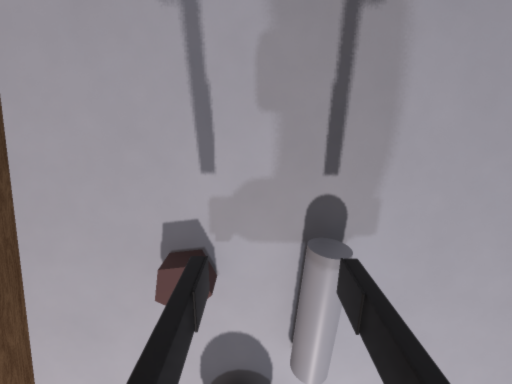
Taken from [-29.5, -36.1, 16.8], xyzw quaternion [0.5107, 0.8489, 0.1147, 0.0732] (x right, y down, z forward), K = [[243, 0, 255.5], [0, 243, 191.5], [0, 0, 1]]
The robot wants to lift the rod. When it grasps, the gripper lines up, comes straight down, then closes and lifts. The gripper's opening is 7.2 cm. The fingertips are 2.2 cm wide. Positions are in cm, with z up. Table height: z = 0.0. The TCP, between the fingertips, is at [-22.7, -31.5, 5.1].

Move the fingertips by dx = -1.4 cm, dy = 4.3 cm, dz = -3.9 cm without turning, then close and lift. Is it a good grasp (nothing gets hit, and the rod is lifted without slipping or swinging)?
Yes

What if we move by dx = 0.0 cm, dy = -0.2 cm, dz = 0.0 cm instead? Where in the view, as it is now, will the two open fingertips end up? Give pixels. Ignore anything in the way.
[206, 272] and [335, 274]

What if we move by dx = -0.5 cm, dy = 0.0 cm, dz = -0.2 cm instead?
[213, 264] and [342, 266]

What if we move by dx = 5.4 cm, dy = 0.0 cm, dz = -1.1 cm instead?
[177, 327] and [287, 329]

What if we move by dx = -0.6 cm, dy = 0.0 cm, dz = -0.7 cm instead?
[215, 258] and [339, 260]

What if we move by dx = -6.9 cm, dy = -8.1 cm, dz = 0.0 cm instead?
[110, 81] and [271, 83]

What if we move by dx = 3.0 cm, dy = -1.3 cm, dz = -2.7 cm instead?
[180, 276] and [285, 277]

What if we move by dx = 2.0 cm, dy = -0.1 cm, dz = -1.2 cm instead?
[198, 286] and [313, 287]
